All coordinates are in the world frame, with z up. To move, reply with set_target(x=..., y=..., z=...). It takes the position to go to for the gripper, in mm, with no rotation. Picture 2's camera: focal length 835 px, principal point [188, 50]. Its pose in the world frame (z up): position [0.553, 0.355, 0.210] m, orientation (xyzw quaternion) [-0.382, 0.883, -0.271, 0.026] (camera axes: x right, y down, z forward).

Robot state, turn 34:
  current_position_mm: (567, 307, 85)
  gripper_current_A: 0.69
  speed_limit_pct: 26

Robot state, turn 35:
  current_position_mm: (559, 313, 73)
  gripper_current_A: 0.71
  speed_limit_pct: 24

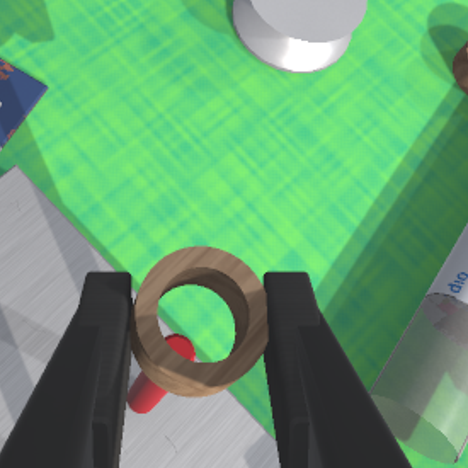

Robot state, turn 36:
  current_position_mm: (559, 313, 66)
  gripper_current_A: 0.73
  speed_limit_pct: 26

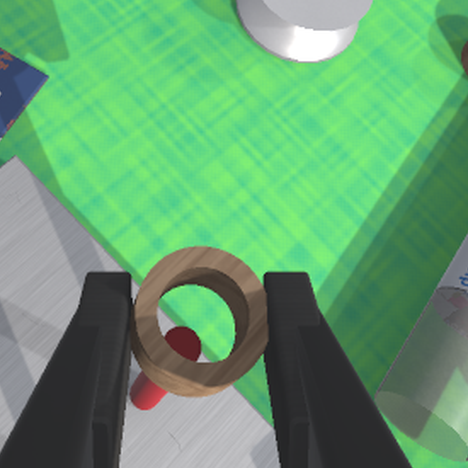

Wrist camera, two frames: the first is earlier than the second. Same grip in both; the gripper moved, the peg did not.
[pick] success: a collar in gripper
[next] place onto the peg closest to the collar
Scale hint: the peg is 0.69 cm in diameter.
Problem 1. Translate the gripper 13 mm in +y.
set_target(x=559, y=326, z=66)

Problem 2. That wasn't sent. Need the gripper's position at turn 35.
(559, 313, 73)

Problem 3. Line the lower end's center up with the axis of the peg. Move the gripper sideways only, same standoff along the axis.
set_target(x=558, y=316, z=66)
